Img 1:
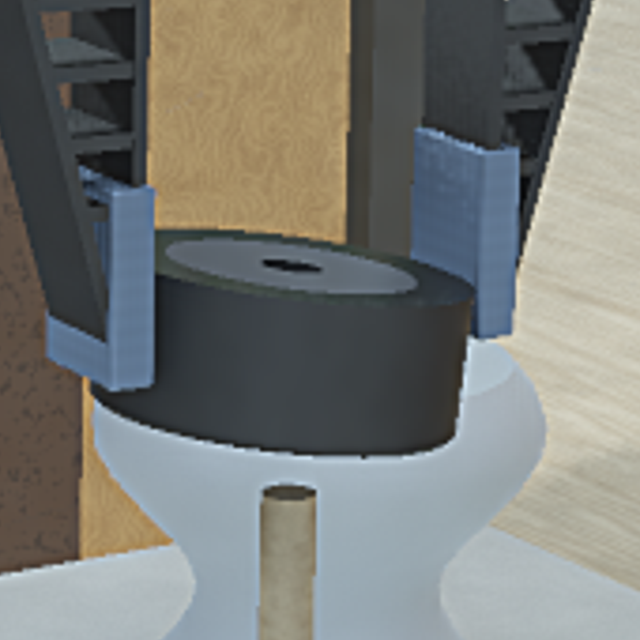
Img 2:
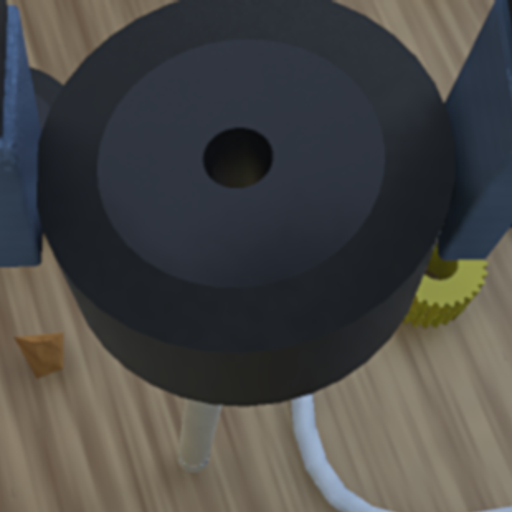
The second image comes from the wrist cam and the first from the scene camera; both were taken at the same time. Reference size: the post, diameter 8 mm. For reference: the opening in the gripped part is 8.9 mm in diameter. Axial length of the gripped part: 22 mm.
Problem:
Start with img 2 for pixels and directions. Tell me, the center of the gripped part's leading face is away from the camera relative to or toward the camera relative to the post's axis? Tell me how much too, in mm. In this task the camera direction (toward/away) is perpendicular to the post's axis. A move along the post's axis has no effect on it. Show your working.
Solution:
Img 2: leading end at (242, 239), post at (233, 247)
Img 1: leading end at (273, 414), post at (289, 492)
Let g be the gap along the axis, d the offset away from img 2's camera, and s the offset to the right in img 2
s ≈ 1.1 mm
In img 2 it looks 1.3 mm out along the axis: 0.48 g + 0.88 d - 0.01 s = 1.3
In img 1 it looks 11.2 mm out along the axis: 0.95 g - 0.28 d - 0.1 s = 11.2
Solving: g = 10.6 mm, d = -4.3 mm
Answer: Toward, 4.3 mm
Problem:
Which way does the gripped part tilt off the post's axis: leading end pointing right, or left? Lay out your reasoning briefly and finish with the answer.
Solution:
Leading end at (242, 239)
20 mm back along its center line: (238, 165)
If it were straight, that would be at (258, 163)
The difference has a component of 18.9 px left
At about 7.85 px/mm, that's 18.9 / 7.85 = 2.4 mm
Its rear end leans asin(2.4 / 20) = 7° that way, so its leading end points right
Answer: Right
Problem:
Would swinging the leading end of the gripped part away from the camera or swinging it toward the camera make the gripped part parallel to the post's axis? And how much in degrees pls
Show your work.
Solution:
If it were straight, the gripped part would be seen about 29° from end-on
It's seen about 28° from end-on
Its rear end leans 29 - 28 = 1° toward the camera, so its leading end points away from the camera
Answer: Toward, 1°
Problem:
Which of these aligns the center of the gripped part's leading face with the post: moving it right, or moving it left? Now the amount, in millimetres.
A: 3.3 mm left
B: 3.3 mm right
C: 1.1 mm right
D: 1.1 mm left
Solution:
D
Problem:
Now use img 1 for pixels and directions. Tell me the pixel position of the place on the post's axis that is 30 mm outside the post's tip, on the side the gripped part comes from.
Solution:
(293, 291)
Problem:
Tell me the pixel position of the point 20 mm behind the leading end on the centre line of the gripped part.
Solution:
(290, 279)
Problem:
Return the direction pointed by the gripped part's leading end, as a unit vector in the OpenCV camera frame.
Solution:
[-0.16, 0.97, 0.20]
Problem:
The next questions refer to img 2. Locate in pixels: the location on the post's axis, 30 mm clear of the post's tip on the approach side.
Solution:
(254, 136)
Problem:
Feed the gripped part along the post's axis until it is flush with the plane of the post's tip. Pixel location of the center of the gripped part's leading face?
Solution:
(235, 272)
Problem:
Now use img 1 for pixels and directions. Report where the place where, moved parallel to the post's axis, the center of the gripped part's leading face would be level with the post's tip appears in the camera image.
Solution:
(272, 484)
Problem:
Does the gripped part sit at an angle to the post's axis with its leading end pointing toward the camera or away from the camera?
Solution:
Toward
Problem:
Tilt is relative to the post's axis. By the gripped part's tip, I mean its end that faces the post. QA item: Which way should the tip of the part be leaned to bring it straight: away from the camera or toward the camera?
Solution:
The tip should be leaned 4° away from the camera.
